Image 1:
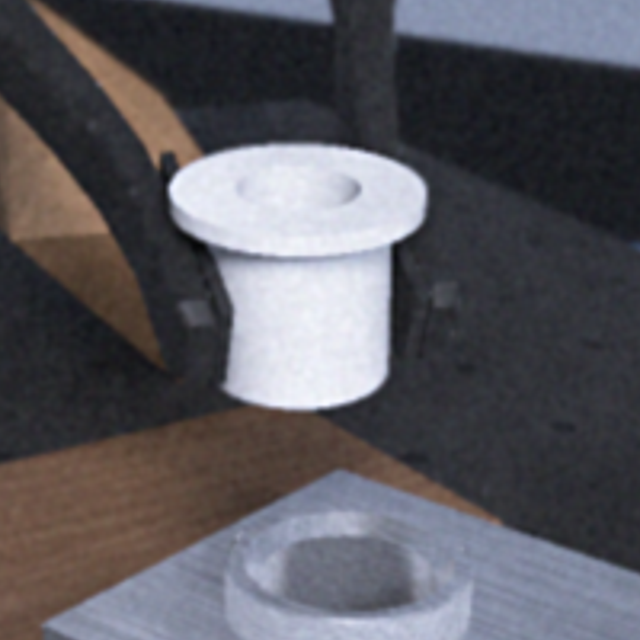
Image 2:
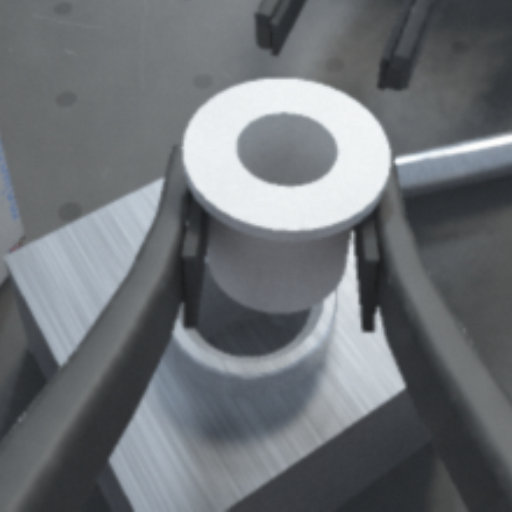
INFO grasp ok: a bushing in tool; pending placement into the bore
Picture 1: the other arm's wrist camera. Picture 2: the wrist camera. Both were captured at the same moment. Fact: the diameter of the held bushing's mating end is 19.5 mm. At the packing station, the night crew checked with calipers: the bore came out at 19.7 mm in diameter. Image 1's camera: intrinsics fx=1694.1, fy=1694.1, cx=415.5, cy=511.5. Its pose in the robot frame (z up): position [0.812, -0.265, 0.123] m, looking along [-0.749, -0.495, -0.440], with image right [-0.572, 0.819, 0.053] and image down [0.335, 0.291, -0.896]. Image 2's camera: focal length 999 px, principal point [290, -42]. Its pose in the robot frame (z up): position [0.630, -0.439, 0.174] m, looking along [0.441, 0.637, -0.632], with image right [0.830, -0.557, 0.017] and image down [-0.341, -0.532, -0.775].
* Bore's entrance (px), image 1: [349, 559]

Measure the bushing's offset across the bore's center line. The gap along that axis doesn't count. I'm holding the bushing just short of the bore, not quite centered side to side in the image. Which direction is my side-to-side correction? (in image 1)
Rightward.

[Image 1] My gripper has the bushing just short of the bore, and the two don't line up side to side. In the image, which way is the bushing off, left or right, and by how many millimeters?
Left, 6.3 mm
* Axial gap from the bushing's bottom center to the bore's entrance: 20.9 mm

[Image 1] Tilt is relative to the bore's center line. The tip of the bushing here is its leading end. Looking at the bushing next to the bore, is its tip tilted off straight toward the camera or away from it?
Its tip is tilted off away from the camera.

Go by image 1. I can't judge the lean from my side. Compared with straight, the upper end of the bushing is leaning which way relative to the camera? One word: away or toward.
toward
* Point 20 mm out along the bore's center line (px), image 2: [248, 214]
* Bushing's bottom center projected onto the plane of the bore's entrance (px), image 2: [276, 333]
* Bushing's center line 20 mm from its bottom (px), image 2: [286, 150]

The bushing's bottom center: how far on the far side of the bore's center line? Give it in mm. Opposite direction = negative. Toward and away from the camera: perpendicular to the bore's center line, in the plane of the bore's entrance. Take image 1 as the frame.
5.2
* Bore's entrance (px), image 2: [249, 292]
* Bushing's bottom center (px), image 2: [277, 252]
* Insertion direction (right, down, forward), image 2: [-0.02, 0.77, 0.63]
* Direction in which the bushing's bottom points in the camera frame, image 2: [-0.07, 0.82, 0.57]
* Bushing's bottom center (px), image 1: [298, 366]
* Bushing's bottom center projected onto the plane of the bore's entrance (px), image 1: [294, 536]
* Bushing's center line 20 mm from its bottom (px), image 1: [298, 192]

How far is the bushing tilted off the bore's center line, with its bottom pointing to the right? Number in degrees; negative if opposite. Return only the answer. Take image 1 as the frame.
1.2
